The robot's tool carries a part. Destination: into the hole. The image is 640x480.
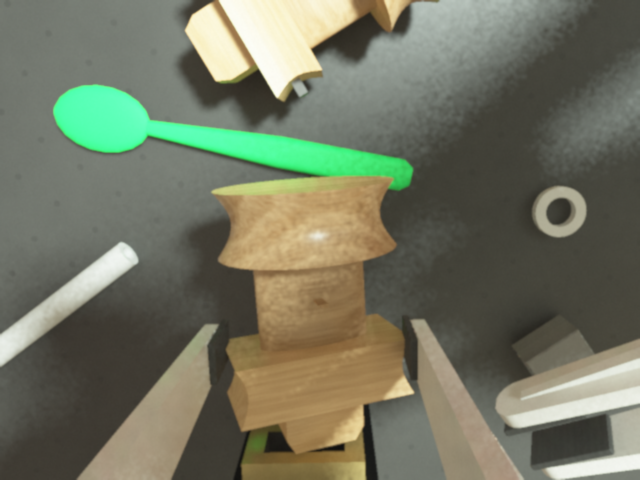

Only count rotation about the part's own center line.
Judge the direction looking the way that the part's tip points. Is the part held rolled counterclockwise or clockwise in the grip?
counterclockwise
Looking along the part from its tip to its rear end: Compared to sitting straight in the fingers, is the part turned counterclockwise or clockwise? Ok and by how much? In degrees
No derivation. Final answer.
clockwise, 19°
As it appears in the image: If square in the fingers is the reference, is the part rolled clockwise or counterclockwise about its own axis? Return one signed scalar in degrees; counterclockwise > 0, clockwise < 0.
19
